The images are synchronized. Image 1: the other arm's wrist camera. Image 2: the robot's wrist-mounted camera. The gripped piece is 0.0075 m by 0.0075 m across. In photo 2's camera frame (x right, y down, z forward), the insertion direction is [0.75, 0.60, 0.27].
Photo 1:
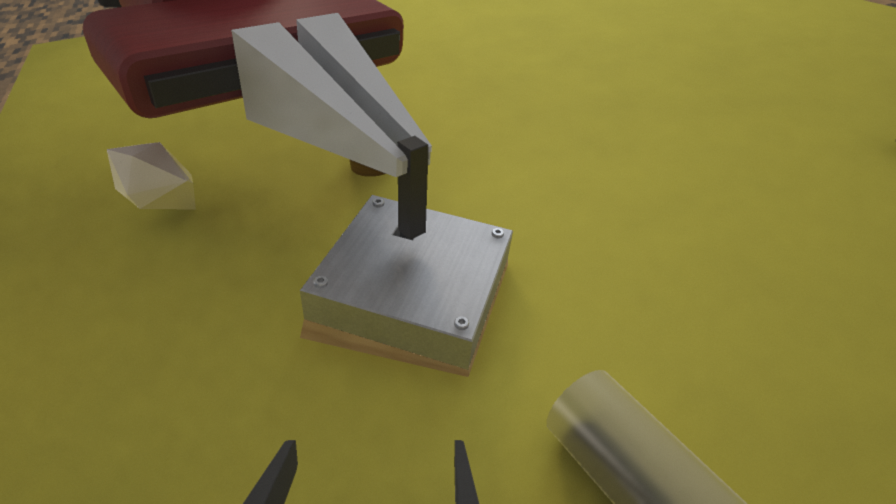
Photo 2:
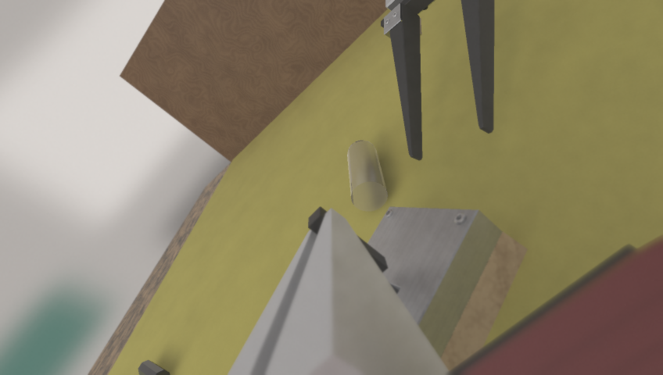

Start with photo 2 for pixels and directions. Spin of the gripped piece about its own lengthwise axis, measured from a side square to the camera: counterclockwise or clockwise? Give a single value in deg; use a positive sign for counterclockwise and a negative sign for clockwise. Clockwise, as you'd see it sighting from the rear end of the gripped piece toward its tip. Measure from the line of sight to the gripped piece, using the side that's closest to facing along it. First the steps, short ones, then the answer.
Across its tip, its midline runs from x=374, y=273 to x=386, y=262
Square to the camera, that would run from x=375, y=275 to x=385, y=261
So it's rolled about 23° clockwise
Final answer: -23
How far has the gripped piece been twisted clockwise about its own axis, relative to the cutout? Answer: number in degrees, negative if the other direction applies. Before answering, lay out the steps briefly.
Across its tip, its midline runs from x=374, y=273 to x=386, y=262
Matched to the cutout, that would run from x=376, y=275 to x=385, y=260
So it's rolled about 33° clockwise
Final answer: 33
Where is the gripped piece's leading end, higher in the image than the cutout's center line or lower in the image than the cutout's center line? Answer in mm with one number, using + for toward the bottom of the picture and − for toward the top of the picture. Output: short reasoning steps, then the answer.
Tip at x=380, y=268, cutout at x=389, y=294
Gap along the axis ≈ 6.7 mm
Pushed straight in, it lands at x=391, y=276
Its miss has a component of 15.6 px toward the top of the picture
Scale that way ≈ 2.33 px/mm
Offset = 15.6 / 2.33 = 6.7 mm
Final answer: -6.7
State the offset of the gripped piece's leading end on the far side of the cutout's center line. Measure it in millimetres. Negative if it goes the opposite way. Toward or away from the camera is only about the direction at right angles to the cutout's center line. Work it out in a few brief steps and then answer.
Photo 2: tip at x=380, y=268, cutout at x=389, y=294
Photo 1: tip at x=412, y=231, cutout at x=406, y=230
Let g be the gap along the axis, d the offset away from photo 2's camera, and s the offset downward in photo 2
s ≈ -6.7 mm
In photo 2 it looks 8.8 mm out along the axis: 0.82 g + 0.57 d + 0.02 s = 8.8
In photo 1 it looks 2.2 mm across the axis (right is positive): 0.89 d + 0.46 s = 2.2
Solving: g = 6.8 mm, d = 5.9 mm
Final answer: 5.9
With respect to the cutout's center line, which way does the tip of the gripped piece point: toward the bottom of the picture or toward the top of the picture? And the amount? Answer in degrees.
1° down
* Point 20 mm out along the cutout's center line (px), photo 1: x=407, y=190
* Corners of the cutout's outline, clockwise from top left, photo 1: x=400, y=222, x=420, y=227, x=412, y=239, x=392, y=234
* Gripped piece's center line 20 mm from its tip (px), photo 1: x=412, y=188
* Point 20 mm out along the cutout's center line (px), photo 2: x=354, y=268
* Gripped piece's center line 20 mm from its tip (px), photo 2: x=347, y=242
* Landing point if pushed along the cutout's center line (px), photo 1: x=411, y=245
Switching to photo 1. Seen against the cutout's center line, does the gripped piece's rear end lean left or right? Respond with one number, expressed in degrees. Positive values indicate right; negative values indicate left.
-1
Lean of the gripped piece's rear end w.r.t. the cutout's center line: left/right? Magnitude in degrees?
1° left
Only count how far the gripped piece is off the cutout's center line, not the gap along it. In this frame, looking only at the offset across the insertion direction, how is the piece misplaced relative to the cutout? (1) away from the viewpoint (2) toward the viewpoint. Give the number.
2
